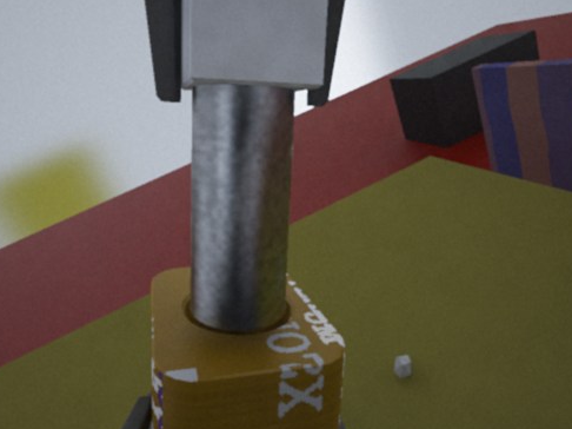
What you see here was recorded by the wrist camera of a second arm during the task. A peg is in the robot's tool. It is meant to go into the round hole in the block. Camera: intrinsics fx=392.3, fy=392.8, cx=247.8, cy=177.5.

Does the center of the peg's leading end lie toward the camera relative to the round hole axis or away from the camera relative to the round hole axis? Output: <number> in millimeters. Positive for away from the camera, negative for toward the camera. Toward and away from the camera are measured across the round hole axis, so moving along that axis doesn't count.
-9
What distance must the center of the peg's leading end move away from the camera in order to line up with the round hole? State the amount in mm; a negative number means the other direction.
9
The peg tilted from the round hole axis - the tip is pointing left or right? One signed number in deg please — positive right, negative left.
0
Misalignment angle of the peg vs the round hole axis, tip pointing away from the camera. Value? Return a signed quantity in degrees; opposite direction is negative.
0
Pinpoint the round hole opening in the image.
(238, 304)
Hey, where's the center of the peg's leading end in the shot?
(237, 305)
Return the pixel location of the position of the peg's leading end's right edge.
(284, 306)
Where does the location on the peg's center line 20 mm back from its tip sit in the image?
(240, 196)
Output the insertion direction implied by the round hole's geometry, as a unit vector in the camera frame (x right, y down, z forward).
[-0.03, 0.99, 0.15]
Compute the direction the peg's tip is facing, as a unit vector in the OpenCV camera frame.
[-0.03, 0.99, 0.15]
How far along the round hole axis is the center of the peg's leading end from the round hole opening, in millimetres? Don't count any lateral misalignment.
4 mm
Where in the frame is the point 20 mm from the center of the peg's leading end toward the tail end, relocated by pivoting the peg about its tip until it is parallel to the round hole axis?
(240, 196)
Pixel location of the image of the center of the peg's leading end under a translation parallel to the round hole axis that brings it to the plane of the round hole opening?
(237, 326)
